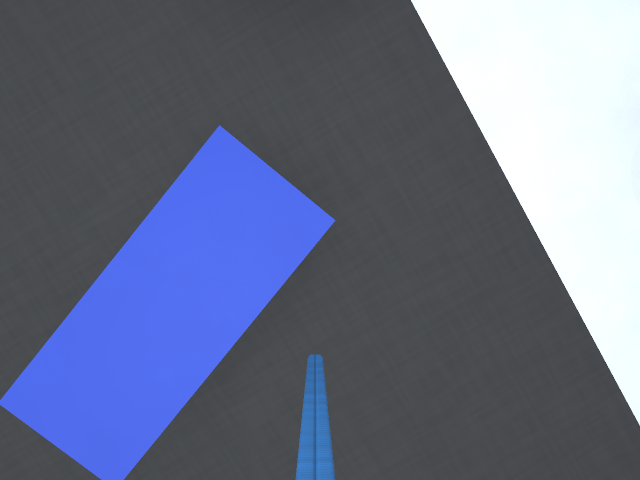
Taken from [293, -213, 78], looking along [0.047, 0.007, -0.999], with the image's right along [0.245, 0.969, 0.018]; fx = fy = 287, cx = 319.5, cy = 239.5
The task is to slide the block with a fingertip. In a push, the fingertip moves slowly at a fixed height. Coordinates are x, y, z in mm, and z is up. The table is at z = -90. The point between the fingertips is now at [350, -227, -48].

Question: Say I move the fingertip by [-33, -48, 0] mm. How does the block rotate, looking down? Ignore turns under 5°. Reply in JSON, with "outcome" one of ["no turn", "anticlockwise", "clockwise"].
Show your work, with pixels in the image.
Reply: The push goes from [315, 357] to [193, 314].
In the image, it goes mostly left.
The center of mass is at [190, 298]. Projected to the push's height, it's at [172, 308].
The push's line passes through the center of mass.
Pushing left, through the center of mass, slides it with almost no turn.
Answer: {"outcome": "no turn"}

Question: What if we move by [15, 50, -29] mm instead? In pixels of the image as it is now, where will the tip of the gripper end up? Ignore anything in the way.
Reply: [409, 336]

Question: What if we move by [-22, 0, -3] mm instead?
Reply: [303, 308]

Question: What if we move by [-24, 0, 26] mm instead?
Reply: [299, 327]

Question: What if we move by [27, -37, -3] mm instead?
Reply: [252, 430]
